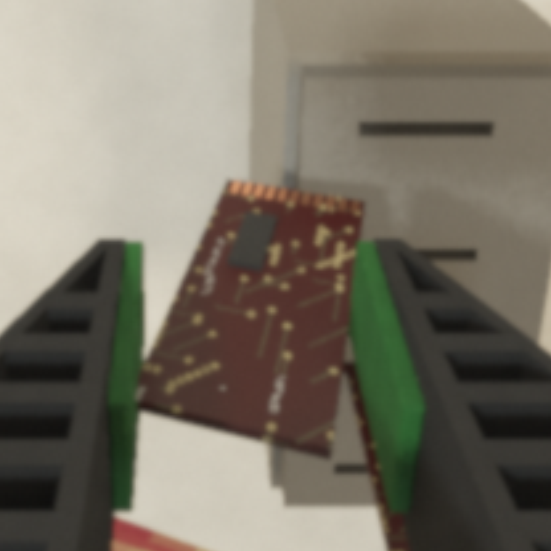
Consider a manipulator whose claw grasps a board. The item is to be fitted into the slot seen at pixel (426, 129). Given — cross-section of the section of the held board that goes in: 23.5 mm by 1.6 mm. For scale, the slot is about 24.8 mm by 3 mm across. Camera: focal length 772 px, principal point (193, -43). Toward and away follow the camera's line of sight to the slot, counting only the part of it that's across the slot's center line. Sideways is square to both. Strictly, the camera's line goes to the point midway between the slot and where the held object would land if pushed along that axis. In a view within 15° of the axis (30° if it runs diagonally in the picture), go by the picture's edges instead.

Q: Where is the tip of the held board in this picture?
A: (294, 193)

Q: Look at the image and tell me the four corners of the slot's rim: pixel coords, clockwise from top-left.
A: (359, 122), (494, 122), (492, 136), (358, 136)

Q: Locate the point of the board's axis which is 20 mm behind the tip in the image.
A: (272, 267)

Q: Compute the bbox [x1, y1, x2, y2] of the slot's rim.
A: [358, 122, 494, 136]

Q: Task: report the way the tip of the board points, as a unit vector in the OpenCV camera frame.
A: [0.28, -0.26, 0.92]

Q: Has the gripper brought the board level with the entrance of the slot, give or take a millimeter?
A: No

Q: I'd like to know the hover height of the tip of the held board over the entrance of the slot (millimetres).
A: 13.1

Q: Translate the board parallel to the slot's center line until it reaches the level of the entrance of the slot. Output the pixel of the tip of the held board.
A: (285, 151)

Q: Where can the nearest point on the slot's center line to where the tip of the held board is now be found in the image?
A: (448, 169)

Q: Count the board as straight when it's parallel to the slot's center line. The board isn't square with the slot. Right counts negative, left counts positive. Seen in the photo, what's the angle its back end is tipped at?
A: 15°

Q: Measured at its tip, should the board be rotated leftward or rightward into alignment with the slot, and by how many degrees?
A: Leftward, 15°

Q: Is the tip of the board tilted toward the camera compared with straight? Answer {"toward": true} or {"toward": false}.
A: {"toward": false}

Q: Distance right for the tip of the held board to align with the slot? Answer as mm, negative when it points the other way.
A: 25.6

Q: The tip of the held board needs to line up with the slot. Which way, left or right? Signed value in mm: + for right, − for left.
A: 25.6
